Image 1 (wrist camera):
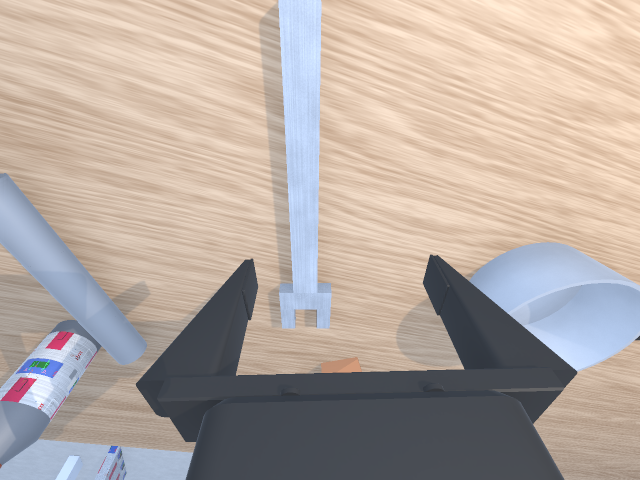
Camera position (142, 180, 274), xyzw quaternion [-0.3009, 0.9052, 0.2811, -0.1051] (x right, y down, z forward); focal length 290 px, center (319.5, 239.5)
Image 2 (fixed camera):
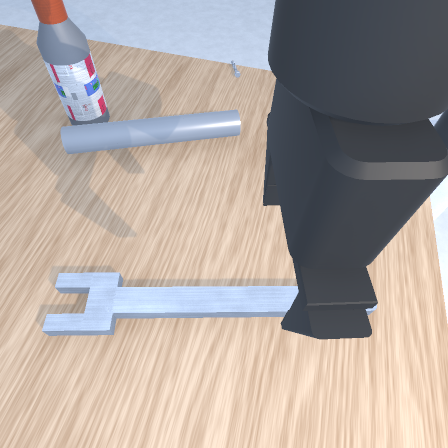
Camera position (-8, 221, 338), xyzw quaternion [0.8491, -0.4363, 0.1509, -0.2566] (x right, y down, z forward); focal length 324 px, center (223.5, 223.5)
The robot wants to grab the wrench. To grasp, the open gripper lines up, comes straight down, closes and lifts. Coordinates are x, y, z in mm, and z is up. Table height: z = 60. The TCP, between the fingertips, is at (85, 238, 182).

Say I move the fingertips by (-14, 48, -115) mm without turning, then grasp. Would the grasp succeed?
Yes
